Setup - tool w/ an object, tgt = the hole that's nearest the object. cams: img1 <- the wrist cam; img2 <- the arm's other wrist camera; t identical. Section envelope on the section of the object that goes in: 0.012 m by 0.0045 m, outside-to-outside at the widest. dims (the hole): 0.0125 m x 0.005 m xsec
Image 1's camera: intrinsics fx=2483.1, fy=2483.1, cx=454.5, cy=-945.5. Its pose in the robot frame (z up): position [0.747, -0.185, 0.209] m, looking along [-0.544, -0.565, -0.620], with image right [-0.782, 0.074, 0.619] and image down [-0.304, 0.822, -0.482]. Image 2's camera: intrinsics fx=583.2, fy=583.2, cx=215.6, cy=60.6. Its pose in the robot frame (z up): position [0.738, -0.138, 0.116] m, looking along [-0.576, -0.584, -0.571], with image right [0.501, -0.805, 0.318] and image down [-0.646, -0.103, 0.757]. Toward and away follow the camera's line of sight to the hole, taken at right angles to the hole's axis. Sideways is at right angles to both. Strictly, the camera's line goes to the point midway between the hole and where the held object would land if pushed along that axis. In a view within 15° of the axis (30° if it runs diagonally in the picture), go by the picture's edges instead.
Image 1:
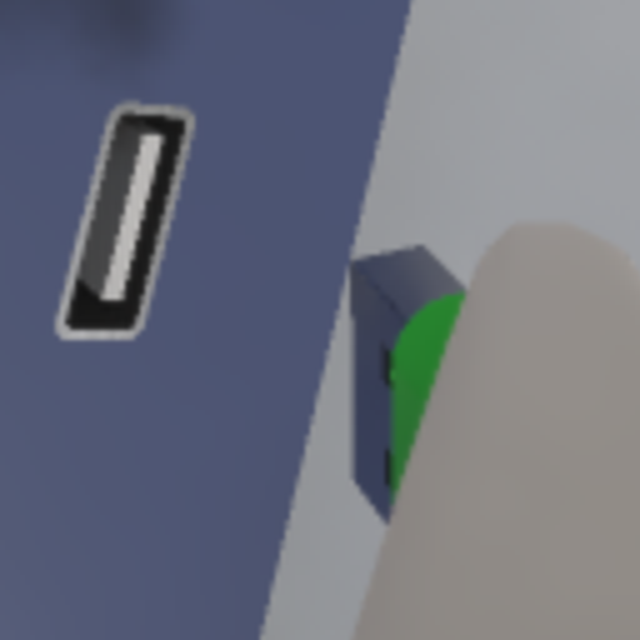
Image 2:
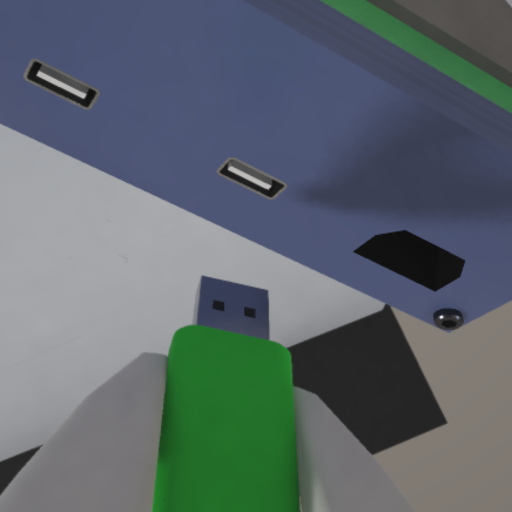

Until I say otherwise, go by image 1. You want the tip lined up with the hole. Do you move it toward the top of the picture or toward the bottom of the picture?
Down

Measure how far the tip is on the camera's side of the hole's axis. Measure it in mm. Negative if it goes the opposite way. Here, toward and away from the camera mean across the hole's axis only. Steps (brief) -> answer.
Image 1: tip at [388, 361], hole at [126, 221]
Image 2: tip at [232, 290], hole at [251, 178]
Let g be the gap along the axis, d the offset away from image 1's camera, and s the offset downward in image 1
s ≈ -2.7 mm
In image 1 it looks 15.9 mm out along the axis: 0.59 g + 0.81 d + 0.01 s = 15.9
In image 2 it looks -1.4 mm across the axis (right is positive): -0.82 d - 0.58 s = -1.4
Solving: g = 22.0 mm, d = 3.6 mm
Final answer: -3.6

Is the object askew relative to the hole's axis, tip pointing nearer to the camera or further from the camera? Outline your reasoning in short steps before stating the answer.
If it were straight, the object would be seen about 42° from end-on
It's seen about 34° from end-on
Its tail end leans 42 - 34 = 8° nearer to the camera, so its tip points further from the camera
Final answer: Further

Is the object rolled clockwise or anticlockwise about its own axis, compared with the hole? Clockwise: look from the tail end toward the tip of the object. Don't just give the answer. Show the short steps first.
Across its tip, its midline runs from [350, 370] to [427, 352]
Matched to the hole, that would run from [351, 357] to [425, 365]
So it's rolled about 17° anticlockwise
Final answer: Anticlockwise
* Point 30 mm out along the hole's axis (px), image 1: [403, 444]
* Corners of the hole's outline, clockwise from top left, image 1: [118, 112], [187, 117], [134, 330], [62, 328]
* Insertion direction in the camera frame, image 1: [-0.58, 0.01, 0.82]
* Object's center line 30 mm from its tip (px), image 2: [223, 478]
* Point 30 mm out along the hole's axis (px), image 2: [236, 323]
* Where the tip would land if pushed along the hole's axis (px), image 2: [243, 191]
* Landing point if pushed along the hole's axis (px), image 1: [191, 210]
